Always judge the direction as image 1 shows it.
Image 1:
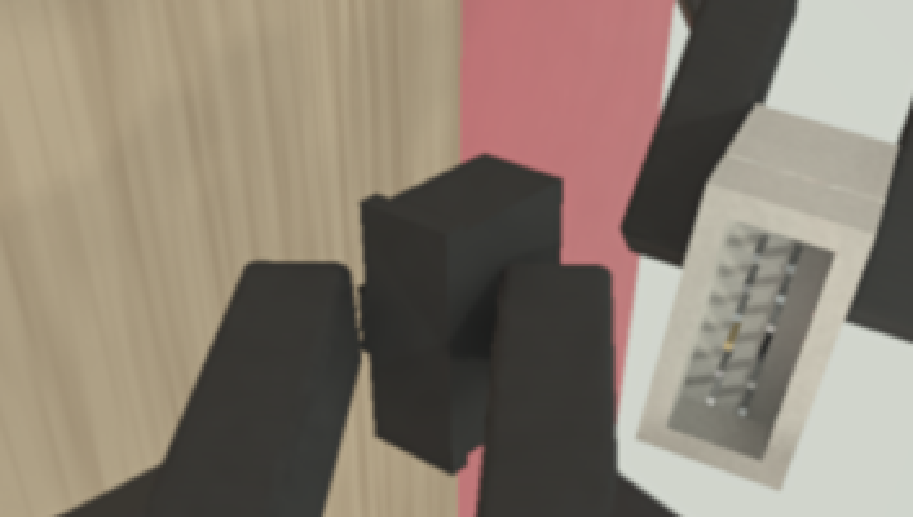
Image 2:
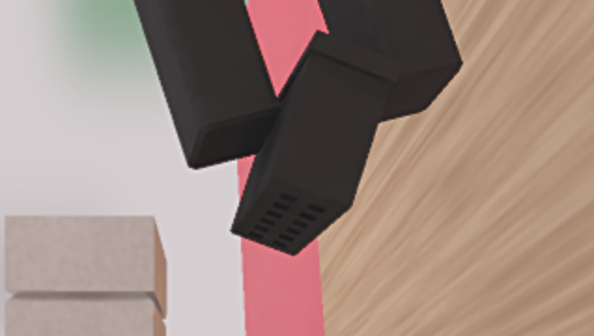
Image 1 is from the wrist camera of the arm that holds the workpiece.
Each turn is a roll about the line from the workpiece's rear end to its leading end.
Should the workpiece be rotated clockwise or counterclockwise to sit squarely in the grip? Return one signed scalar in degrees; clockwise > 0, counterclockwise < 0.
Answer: -1.6
